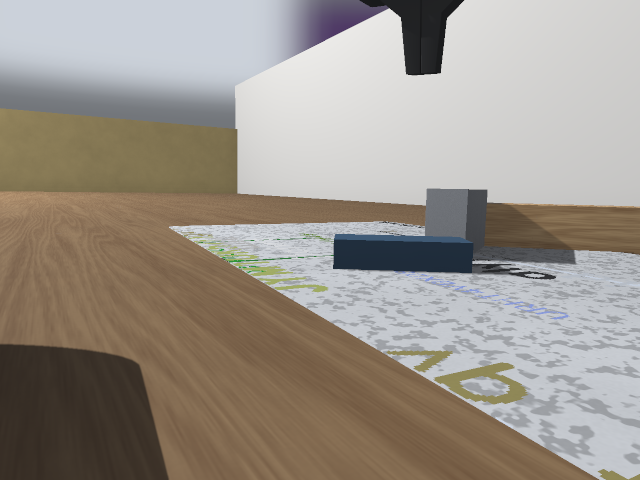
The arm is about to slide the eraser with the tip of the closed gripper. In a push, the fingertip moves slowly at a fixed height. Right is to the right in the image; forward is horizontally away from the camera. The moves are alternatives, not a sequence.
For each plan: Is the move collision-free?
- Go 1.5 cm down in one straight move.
Yes.
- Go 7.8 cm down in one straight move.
No.
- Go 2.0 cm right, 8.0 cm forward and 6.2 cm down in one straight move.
No.
